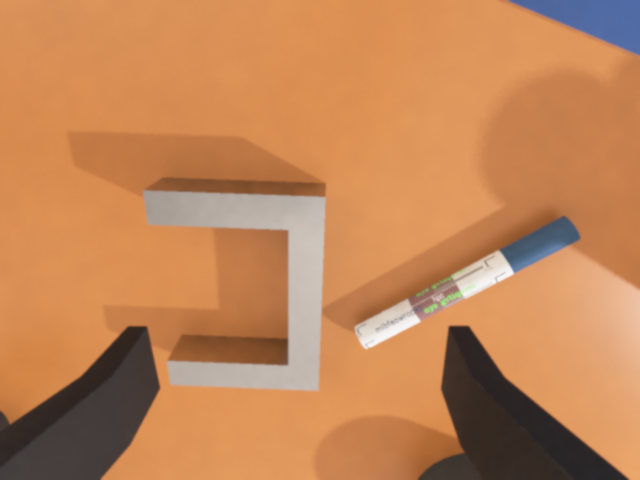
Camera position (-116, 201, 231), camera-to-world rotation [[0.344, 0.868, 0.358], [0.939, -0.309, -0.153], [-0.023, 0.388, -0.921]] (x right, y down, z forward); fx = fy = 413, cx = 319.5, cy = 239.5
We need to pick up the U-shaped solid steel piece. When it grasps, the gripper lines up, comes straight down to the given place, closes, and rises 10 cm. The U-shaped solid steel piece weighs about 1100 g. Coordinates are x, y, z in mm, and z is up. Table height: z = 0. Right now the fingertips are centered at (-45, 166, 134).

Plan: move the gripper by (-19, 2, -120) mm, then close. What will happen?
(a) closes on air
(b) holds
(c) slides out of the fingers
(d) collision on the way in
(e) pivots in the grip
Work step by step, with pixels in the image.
Open fingertips: (226, 186) and (383, 185)
Their height above the table: 14 mm
Way in: a finger hits the U-shaped solid steel piece at (223, 214).
Answer: d
